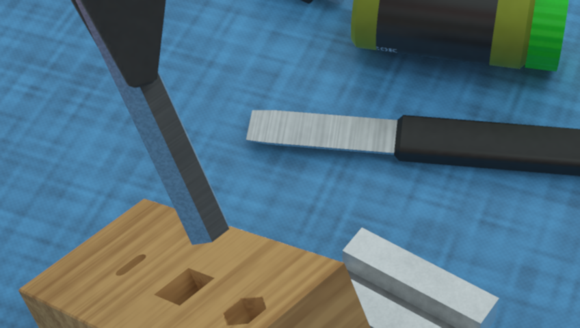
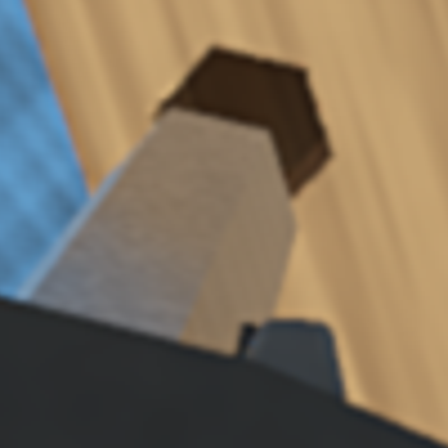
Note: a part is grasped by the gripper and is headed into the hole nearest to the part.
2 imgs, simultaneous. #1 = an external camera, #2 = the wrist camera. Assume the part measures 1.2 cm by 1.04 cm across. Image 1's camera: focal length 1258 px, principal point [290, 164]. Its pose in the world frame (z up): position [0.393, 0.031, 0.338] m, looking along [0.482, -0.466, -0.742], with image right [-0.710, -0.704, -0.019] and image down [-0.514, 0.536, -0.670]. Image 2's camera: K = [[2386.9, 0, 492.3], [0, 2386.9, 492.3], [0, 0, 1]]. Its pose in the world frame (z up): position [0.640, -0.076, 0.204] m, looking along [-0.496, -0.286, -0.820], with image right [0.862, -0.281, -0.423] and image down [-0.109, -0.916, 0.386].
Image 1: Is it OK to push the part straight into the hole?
Yes. It's lined up and straight, so push it straight in.
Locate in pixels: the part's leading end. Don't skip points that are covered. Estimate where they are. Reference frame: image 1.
[209, 231]
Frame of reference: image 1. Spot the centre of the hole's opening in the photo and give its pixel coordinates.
[244, 310]
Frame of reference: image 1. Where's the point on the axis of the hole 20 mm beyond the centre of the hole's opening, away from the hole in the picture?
[216, 250]
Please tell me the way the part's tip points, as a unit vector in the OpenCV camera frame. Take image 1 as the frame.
[0.35, 0.83, 0.43]
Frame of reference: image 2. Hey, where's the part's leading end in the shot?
[201, 203]
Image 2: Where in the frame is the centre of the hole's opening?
[242, 135]
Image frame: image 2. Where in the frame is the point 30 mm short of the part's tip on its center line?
[146, 311]
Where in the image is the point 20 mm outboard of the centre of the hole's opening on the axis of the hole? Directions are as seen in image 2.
[216, 182]
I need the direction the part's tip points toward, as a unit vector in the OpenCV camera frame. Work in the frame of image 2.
[-0.03, -0.29, 0.96]
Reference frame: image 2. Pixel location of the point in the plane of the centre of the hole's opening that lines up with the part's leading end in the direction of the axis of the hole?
[237, 138]
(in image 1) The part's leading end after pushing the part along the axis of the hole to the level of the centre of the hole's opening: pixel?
[245, 310]
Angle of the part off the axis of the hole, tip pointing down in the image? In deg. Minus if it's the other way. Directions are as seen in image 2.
0
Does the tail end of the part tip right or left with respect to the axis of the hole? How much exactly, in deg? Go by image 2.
right, 1°
